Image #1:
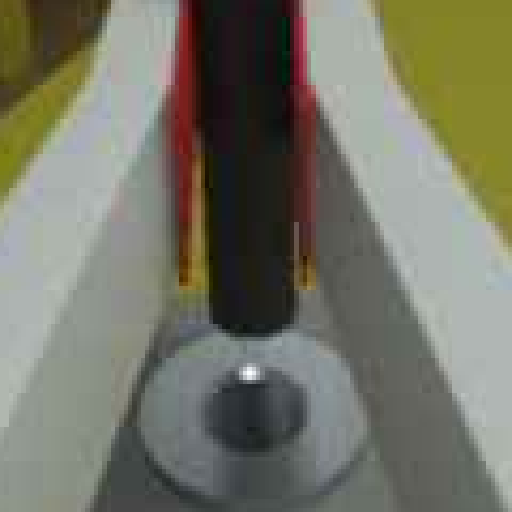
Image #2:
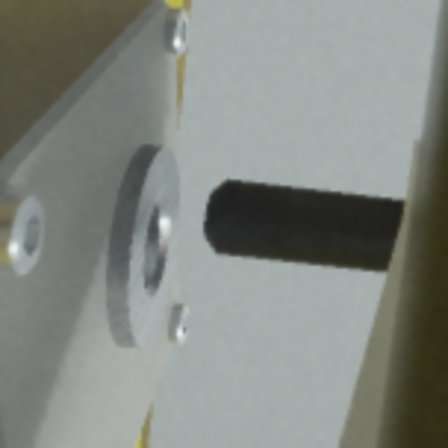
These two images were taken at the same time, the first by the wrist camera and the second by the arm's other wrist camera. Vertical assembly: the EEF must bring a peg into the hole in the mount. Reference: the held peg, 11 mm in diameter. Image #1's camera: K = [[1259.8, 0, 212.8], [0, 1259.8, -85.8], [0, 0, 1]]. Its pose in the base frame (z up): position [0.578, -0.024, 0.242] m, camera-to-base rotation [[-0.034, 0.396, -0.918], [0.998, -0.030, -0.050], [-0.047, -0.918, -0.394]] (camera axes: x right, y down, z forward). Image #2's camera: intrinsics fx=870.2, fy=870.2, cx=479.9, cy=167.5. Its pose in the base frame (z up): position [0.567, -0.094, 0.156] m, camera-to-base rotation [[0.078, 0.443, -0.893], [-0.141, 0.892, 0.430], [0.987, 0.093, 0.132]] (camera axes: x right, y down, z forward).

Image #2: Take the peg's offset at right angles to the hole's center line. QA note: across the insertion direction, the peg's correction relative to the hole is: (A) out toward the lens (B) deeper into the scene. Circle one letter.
A
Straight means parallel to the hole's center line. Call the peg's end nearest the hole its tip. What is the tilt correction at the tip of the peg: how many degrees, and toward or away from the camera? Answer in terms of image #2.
2° toward the camera
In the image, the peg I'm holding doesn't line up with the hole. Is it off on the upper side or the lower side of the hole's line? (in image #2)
upper
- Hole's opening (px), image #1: (253, 408)
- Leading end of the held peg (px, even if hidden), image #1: (253, 317)
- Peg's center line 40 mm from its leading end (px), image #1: (242, 41)
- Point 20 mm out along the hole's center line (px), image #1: (246, 271)
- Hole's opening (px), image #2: (157, 246)
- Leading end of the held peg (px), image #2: (210, 215)
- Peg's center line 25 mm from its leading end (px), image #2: (383, 234)
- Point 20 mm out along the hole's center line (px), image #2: (309, 258)
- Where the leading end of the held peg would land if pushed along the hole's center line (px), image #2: (174, 212)
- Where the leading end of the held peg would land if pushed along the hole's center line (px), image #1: (254, 349)
